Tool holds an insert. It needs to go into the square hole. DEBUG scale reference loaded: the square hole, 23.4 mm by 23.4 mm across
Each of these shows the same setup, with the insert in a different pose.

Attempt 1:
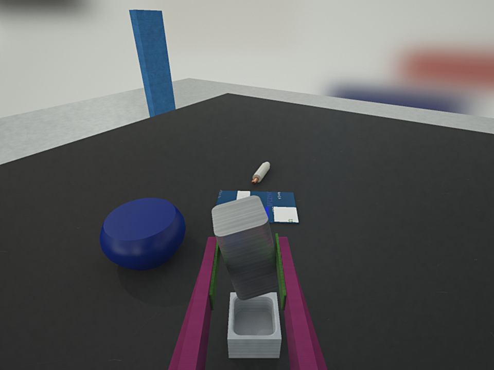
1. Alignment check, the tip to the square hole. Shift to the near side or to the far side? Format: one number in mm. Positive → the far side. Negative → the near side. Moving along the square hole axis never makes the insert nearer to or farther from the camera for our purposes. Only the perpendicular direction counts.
-2.1
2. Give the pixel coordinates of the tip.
(256, 276)
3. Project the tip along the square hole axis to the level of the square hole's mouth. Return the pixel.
(255, 310)

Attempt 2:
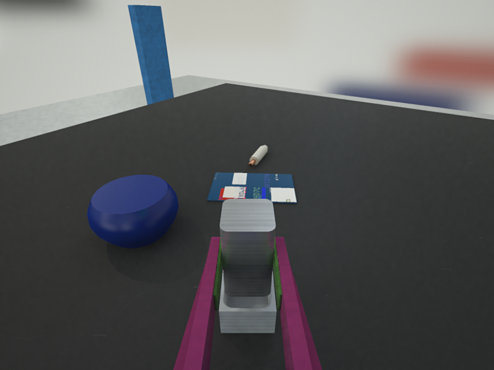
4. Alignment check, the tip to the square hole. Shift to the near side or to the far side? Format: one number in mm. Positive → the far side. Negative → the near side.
0.0
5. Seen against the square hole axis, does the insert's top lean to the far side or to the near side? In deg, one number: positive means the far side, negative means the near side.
0
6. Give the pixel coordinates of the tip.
(247, 277)
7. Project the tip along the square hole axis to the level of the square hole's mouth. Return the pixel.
(247, 286)
